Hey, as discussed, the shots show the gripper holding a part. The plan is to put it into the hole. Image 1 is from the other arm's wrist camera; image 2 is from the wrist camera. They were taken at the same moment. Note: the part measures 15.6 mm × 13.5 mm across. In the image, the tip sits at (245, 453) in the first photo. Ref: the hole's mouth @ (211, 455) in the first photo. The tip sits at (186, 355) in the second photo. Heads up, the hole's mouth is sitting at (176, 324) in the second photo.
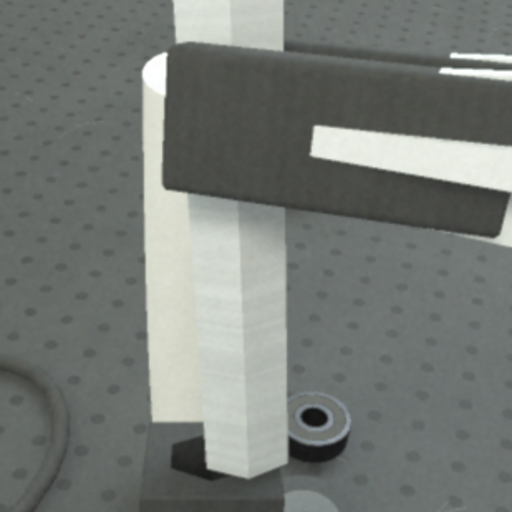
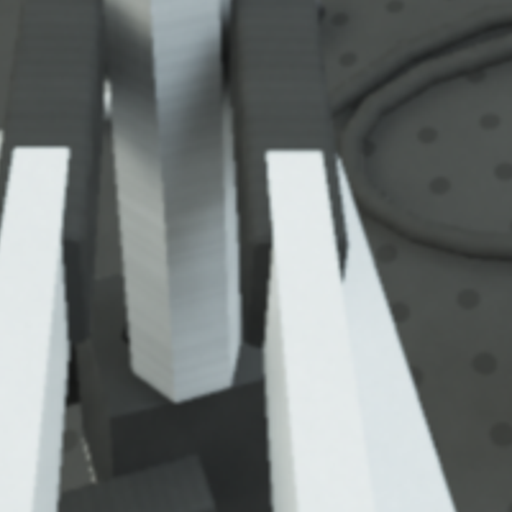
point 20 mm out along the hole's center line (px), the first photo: (211, 348)
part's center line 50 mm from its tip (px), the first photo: (233, 148)
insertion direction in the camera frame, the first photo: [0.00, 0.85, 0.52]
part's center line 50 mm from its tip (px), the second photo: (171, 62)
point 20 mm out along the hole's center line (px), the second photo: (174, 224)
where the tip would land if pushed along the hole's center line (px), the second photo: (186, 358)
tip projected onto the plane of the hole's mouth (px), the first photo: (245, 456)
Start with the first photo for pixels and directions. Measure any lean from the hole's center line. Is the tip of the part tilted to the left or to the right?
The tip is tilted to the right.
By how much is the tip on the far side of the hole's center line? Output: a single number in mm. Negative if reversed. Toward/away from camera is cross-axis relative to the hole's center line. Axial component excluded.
-0.1
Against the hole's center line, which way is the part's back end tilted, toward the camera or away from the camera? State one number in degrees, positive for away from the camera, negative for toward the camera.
-1
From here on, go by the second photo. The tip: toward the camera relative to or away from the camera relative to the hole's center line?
toward
